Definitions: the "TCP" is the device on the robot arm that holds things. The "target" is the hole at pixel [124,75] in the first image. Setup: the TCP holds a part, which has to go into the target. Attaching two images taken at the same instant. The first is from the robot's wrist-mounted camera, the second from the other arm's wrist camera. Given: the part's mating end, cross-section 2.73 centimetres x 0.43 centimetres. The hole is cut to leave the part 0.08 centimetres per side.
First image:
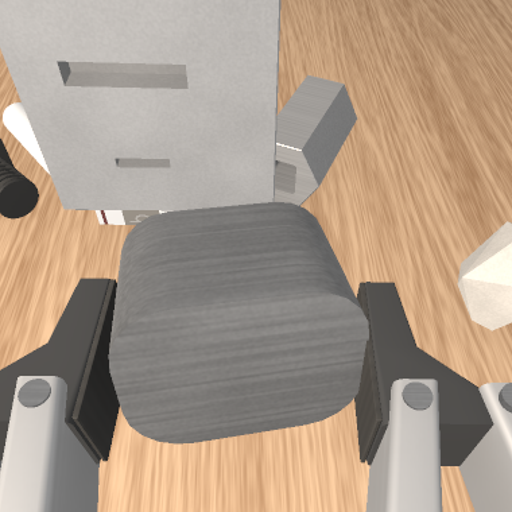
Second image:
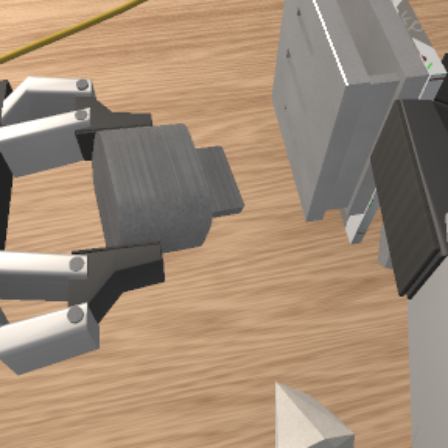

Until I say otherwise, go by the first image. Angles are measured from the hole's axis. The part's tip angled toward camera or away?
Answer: away
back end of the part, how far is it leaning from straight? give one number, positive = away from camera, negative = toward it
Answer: -16°
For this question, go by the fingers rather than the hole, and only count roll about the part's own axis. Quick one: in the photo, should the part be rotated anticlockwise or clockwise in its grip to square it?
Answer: It should be rotated clockwise in its grip.
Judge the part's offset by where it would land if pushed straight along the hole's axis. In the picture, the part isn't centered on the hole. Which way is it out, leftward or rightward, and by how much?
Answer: Rightward, 27.7 mm
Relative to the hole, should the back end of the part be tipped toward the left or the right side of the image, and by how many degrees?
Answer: Toward the left side, 4 degrees
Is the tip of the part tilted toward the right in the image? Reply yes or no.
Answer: no
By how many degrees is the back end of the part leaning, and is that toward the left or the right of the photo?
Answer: 4°, toward the right.
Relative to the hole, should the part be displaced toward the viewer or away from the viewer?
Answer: Toward the viewer
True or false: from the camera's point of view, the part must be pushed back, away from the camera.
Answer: False
